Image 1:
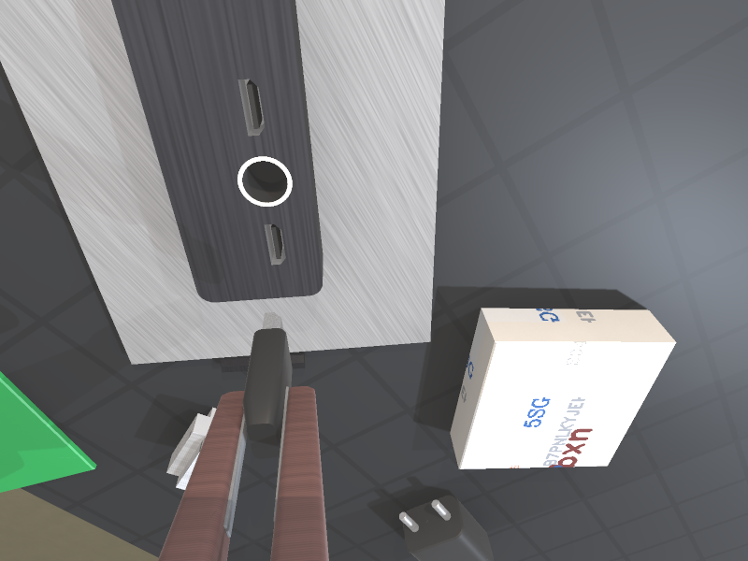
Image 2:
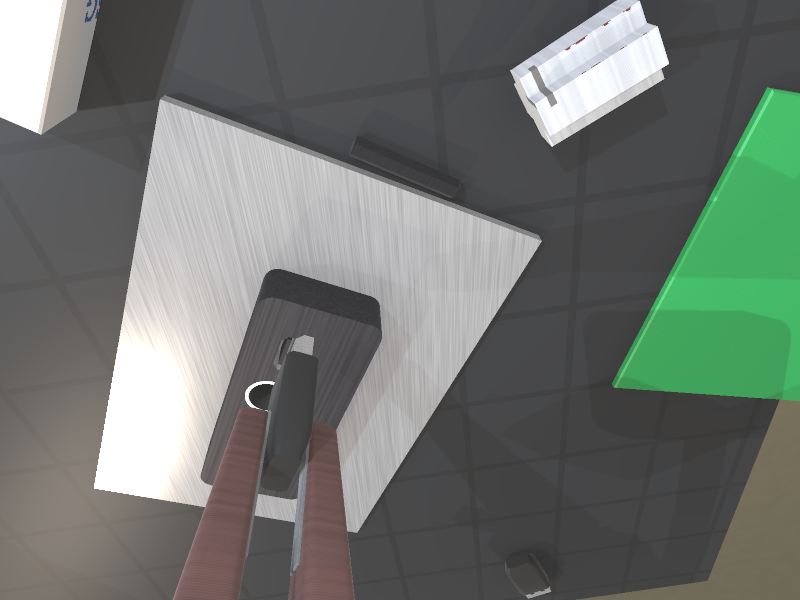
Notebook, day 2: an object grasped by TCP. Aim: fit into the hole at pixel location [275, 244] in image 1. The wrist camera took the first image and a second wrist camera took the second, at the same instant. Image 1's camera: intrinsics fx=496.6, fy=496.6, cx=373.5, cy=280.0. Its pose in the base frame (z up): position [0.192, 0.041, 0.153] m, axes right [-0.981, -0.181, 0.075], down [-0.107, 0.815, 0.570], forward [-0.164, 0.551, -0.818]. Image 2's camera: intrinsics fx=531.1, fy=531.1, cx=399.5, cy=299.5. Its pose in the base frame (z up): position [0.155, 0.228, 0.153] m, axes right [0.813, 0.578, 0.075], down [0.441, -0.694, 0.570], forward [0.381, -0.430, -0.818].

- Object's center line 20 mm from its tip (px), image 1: (270, 380)
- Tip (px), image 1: (276, 330)
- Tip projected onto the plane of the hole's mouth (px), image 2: (303, 312)
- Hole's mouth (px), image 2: (284, 353)
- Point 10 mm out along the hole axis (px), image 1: (272, 262)
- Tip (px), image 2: (298, 353)
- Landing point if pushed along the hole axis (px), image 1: (281, 292)

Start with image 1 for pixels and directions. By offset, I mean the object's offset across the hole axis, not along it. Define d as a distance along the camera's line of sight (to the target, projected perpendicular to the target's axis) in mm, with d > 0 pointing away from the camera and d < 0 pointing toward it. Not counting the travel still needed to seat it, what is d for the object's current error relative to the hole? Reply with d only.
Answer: 17.4

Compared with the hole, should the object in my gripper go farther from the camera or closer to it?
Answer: It should go closer to the camera.
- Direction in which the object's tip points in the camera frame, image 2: [-0.06, -0.57, 0.82]
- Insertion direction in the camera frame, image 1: [-0.07, -0.57, 0.82]
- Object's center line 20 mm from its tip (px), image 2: (290, 407)

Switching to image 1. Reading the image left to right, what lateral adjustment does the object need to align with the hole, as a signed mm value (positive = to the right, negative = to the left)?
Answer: -3.8 mm

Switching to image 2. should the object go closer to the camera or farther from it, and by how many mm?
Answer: farther from the camera, 17.4 mm

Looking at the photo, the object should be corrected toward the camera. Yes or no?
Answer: No
